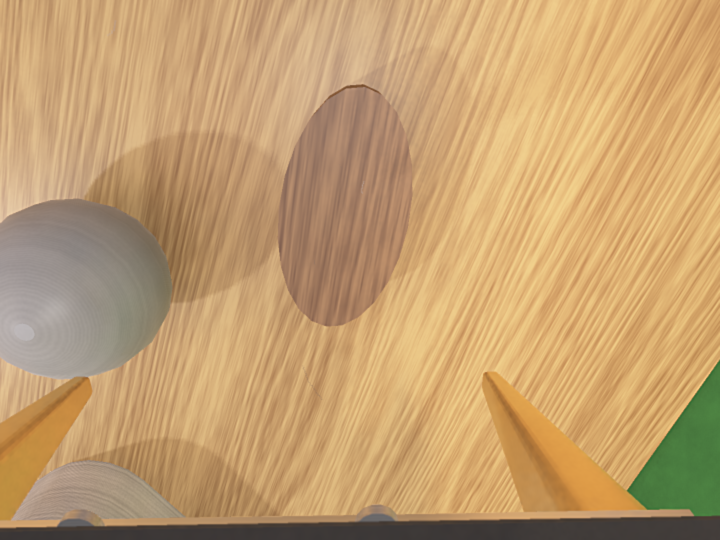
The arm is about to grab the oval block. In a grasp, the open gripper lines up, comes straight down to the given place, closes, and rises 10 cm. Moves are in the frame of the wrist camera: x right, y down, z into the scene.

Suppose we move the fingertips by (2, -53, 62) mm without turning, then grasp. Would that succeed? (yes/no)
yes
